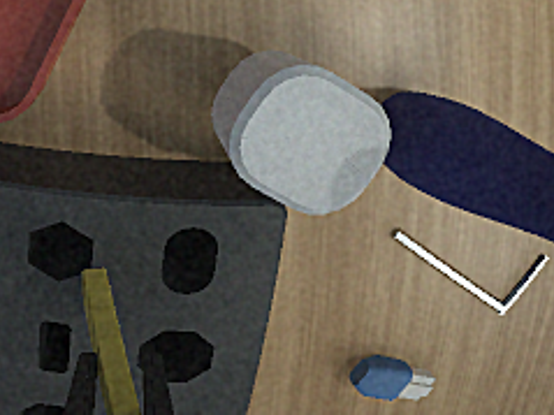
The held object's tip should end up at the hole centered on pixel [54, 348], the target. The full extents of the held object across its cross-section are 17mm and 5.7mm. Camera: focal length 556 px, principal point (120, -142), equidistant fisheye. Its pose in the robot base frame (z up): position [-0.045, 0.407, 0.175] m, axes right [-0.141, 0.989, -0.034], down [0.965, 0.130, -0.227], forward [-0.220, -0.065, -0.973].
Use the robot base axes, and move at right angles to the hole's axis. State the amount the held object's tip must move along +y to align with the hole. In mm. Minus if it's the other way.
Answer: -8

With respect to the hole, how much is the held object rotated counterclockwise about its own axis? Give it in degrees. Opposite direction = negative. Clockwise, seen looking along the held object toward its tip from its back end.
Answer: 5

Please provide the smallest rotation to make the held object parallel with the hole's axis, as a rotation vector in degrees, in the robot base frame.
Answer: [17, -27, 0]

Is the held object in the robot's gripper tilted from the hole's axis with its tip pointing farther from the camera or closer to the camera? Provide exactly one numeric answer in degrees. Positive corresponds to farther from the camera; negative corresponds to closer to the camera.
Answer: -27

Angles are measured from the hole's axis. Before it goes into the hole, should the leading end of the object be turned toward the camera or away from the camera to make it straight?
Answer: away

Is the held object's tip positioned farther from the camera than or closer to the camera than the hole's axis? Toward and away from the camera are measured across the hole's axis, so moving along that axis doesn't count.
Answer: Closer

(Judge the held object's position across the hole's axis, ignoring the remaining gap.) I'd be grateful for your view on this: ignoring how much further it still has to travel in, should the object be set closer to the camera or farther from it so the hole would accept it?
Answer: farther

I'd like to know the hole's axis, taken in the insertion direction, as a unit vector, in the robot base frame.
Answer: [0.00, 0.00, -1.00]

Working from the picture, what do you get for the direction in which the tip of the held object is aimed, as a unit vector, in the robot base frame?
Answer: [-0.45, -0.29, -0.85]

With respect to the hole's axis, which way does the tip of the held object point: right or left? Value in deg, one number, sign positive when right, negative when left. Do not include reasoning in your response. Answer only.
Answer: -18

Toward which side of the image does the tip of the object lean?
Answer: Left

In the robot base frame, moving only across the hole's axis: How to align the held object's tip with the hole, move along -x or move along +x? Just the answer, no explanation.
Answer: +x
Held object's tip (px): (93, 283)
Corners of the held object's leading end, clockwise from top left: (84, 269), (103, 267), (102, 296), (84, 298)
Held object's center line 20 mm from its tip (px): (107, 349)
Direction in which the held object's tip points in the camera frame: [-0.19, -0.28, 0.94]
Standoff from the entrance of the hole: 7 mm
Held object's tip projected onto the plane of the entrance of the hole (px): (95, 270)
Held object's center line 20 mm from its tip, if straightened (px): (86, 325)
